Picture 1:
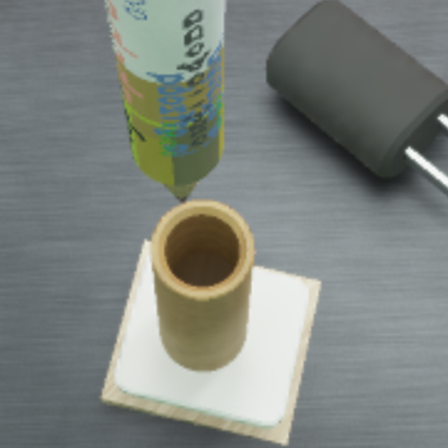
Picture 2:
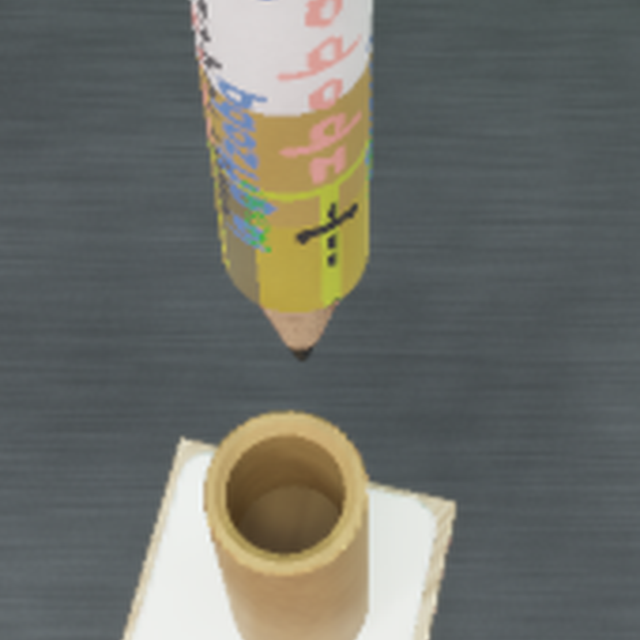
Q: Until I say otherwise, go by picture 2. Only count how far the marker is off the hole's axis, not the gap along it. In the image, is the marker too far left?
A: No

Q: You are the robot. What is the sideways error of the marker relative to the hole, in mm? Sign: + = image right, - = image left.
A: +4 mm

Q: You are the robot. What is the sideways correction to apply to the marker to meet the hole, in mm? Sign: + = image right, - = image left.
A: -4 mm

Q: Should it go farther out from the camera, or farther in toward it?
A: Farther in toward the camera, 4 mm.

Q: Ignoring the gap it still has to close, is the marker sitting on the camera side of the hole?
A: No

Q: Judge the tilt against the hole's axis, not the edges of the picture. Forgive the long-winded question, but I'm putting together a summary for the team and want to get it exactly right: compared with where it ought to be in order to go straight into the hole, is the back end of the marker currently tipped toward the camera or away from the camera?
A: Away

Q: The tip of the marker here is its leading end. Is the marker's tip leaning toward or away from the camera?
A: It's leaning toward the camera.

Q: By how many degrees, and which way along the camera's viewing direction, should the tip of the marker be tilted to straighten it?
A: 3° away from the camera
